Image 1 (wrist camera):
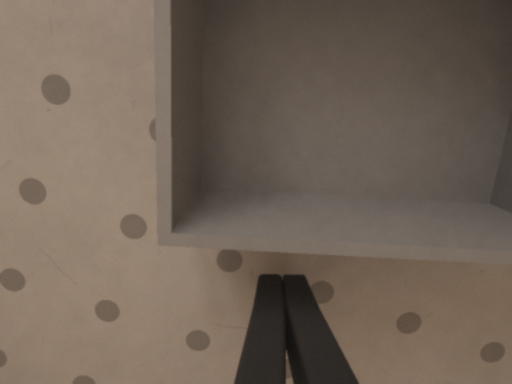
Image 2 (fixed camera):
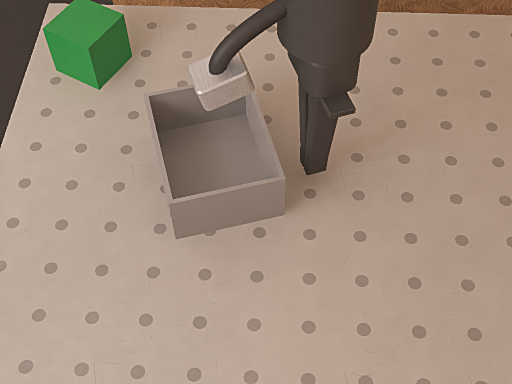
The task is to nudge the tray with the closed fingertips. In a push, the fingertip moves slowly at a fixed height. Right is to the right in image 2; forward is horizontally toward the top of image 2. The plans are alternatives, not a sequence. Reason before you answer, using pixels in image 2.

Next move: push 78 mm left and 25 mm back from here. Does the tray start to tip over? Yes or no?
Center of mass: [213, 158]
Path: [313, 164] to [229, 187]
The push is 11 mm up, and the edge of the base is 54 mm past the center of mass.
Tipping takes table friction over about 4.9, and most tables have less.
Answer: No

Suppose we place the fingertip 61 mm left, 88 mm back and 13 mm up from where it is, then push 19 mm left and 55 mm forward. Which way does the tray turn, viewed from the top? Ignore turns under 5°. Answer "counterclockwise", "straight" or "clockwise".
Center of mass: [213, 158]
Path: [246, 237] to [226, 185]
Looking along the push, its line passes 1 mm right of the center of mass.
That leaves almost no lever to turn it.
Answer: straight

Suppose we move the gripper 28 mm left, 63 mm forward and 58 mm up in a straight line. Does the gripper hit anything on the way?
Path of the gripper's tip: [313, 164] to [282, 72]
Height above the table: 11 mm to 69 mm
Nothing is in the way.
Answer: No.
